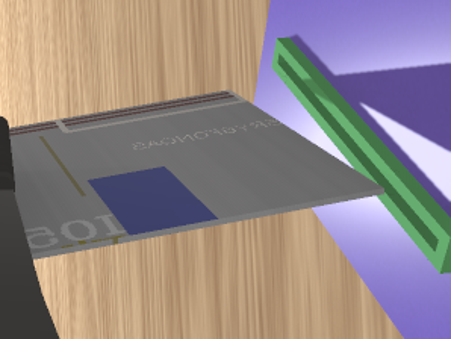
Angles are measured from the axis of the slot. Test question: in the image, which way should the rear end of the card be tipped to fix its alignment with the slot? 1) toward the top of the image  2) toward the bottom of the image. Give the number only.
1
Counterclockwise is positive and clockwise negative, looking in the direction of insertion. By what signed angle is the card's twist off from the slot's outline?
+15°
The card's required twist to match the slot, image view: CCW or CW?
CW
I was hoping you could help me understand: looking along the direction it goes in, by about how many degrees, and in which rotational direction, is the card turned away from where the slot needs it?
15° counterclockwise
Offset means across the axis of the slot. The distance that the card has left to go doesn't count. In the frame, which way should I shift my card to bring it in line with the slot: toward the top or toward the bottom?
bottom
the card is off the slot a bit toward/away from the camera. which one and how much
away, 2.1 mm
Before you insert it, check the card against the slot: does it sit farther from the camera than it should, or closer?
Farther
